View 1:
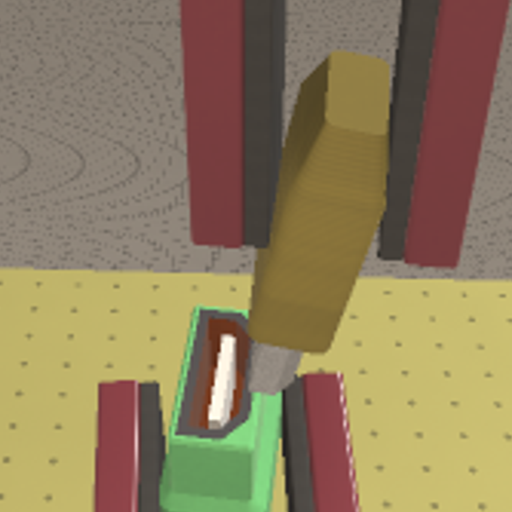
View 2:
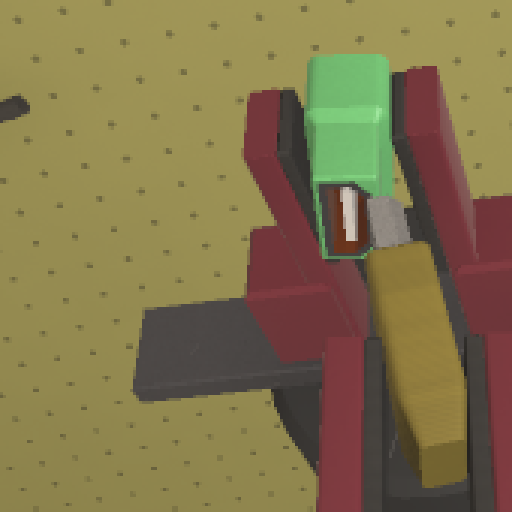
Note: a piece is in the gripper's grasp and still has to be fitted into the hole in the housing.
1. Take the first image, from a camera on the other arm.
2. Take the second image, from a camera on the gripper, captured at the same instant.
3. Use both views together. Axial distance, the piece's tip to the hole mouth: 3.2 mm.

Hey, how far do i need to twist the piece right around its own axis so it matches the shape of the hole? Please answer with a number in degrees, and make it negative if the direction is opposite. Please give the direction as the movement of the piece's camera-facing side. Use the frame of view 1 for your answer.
-1.6

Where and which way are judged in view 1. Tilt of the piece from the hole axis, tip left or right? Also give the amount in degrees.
Left, 10.4°

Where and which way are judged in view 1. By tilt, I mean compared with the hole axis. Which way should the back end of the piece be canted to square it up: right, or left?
It should be canted left.

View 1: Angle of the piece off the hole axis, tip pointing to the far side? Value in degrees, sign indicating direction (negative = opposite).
+0.8

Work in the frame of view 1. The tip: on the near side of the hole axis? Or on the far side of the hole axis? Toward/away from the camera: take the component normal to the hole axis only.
Far side

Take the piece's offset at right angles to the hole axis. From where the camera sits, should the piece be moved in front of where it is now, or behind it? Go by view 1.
in front
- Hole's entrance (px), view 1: x=221, y=372
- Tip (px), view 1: x=274, y=342
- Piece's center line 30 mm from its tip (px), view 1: x=342, y=139
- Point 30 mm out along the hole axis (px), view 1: x=217, y=171
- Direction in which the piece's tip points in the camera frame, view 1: [-0.15, 0.69, 0.71]
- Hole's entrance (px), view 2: x=348, y=220
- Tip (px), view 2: x=387, y=227
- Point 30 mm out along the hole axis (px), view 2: x=343, y=414
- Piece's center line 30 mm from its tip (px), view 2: x=433, y=420
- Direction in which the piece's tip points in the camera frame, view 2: [-0.20, -0.72, 0.67]
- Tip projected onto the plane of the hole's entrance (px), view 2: x=386, y=209
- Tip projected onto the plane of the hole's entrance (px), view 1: x=274, y=360
